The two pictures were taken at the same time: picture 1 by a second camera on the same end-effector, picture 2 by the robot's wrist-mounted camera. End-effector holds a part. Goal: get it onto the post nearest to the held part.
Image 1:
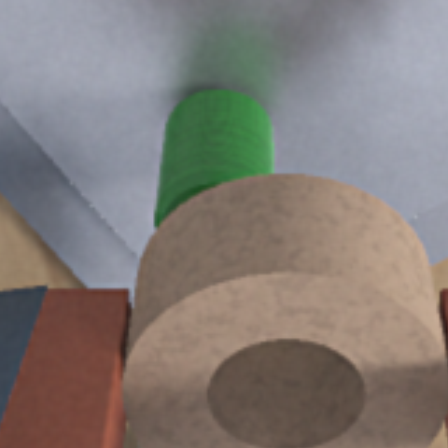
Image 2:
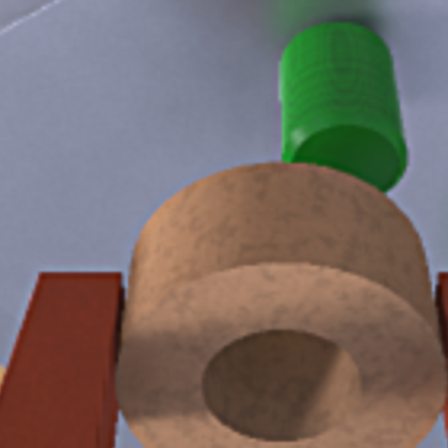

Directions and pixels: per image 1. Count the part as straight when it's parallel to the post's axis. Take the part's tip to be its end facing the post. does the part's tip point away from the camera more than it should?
no
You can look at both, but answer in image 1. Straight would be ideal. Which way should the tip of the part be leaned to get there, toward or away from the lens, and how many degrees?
Away from the lens, 2.7°
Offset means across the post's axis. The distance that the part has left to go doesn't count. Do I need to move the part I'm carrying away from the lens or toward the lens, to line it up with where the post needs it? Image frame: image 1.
I need to move it away from the lens.
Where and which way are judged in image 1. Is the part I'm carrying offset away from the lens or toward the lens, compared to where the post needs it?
It's offset toward the lens.
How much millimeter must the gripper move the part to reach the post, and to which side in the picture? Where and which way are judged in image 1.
9 mm to the left
